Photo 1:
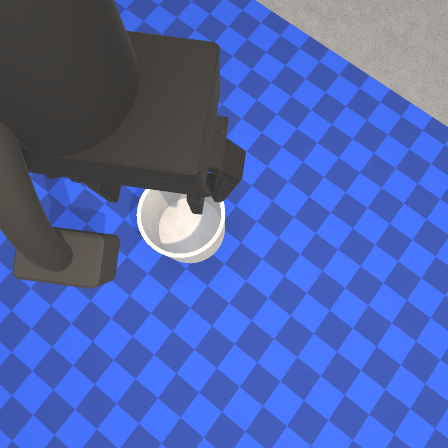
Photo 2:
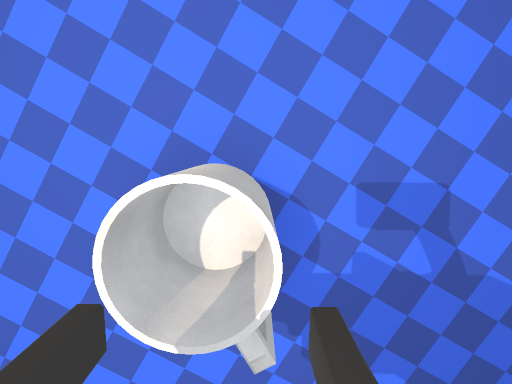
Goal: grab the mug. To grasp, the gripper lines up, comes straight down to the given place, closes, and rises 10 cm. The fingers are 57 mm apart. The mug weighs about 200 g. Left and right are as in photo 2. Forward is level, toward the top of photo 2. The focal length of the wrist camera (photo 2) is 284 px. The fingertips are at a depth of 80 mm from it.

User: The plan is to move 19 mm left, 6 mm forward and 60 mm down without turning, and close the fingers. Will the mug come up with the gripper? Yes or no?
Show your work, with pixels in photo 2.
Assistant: Open fingertips: [130, 240] and [247, 241]
Their height above the table: 59 mm
Way in: a finger hits the mug at [95, 274].
Answer: No

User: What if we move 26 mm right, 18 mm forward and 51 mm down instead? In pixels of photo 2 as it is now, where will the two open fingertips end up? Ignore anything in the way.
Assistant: [219, 219] and [346, 221]

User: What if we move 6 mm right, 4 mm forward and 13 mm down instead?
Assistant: [142, 292] and [319, 295]

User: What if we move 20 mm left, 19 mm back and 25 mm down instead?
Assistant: [90, 333] and [241, 335]

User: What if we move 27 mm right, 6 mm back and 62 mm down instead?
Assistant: [225, 261] and [340, 263]

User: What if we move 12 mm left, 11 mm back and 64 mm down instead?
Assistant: [149, 269] and [261, 270]

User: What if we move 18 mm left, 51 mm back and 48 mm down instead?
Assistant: [129, 363] and [249, 364]
